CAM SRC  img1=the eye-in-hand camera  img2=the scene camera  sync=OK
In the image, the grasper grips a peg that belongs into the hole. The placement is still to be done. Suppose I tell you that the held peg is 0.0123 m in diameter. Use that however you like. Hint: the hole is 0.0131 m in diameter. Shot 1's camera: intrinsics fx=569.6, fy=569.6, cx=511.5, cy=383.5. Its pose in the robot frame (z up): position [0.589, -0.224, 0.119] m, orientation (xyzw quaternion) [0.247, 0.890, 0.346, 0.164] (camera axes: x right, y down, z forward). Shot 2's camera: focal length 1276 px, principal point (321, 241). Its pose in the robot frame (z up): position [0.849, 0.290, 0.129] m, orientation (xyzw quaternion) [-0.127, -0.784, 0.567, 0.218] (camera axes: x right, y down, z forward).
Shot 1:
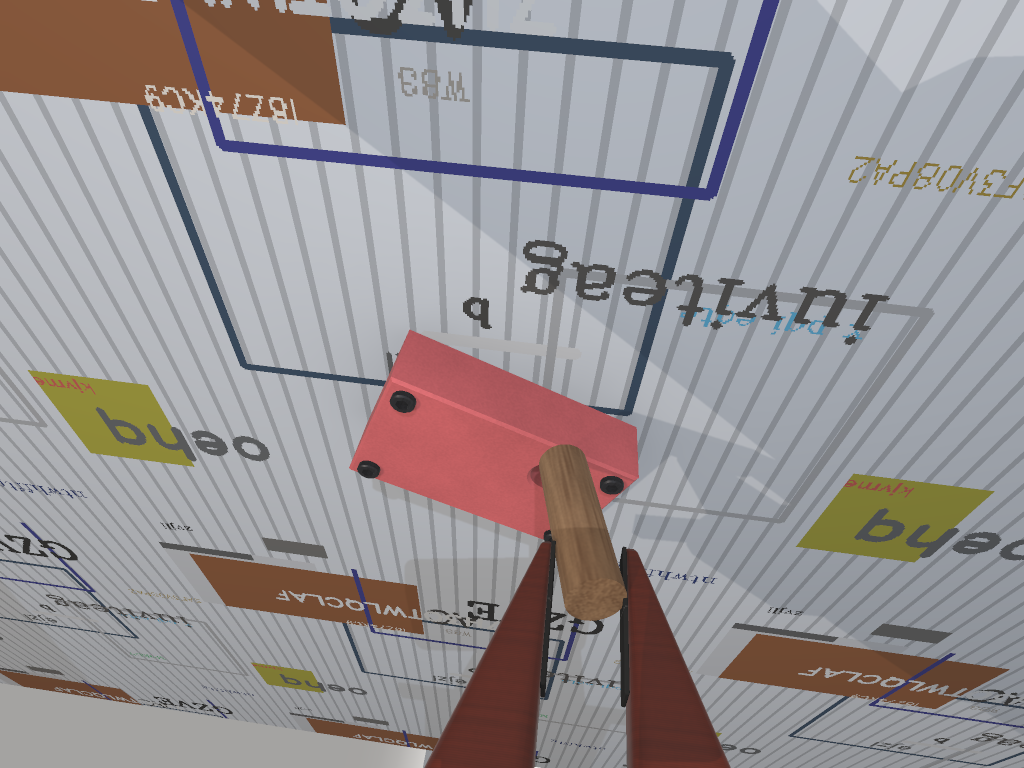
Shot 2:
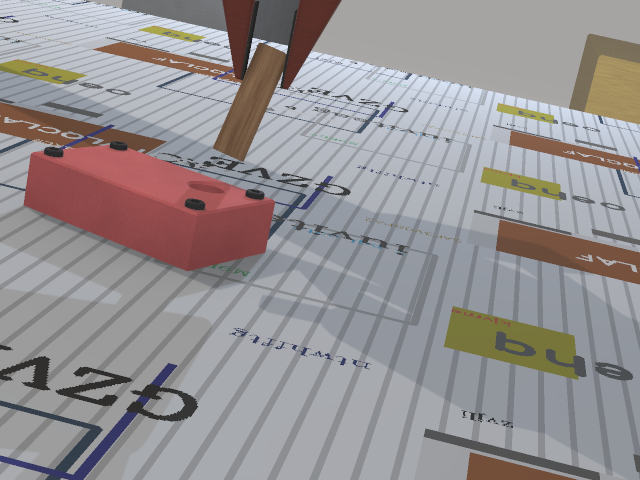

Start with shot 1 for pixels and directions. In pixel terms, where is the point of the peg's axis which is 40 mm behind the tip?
(593, 591)

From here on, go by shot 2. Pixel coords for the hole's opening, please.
(207, 187)

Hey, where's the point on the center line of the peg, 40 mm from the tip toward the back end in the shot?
(271, 54)

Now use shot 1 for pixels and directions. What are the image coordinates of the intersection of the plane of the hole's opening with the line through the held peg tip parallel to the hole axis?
(564, 437)

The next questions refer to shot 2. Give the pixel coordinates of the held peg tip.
(227, 155)

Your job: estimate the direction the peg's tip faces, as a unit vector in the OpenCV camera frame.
[-0.40, 0.91, 0.03]

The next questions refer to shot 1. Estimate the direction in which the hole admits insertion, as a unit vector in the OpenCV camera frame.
[0.12, -0.70, 0.71]

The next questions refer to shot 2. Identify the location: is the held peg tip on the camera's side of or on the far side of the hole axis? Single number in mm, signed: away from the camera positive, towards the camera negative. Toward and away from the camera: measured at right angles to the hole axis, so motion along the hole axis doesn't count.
19

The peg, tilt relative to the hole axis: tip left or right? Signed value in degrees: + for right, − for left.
-13

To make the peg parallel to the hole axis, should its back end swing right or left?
left

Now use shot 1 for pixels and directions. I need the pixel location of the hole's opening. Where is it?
(552, 479)

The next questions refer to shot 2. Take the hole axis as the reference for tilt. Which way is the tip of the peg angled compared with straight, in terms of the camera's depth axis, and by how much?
Toward the camera, 12°

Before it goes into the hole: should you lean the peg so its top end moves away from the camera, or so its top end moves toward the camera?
toward

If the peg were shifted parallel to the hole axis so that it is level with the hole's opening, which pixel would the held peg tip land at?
(223, 177)

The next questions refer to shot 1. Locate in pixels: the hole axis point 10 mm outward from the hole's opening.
(549, 508)

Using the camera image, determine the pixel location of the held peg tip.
(562, 463)

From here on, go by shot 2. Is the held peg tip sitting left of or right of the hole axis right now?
right

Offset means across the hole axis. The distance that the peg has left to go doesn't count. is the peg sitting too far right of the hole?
yes

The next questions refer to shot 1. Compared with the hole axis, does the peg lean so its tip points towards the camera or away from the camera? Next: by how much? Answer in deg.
away, 14 deg

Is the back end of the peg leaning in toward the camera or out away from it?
toward
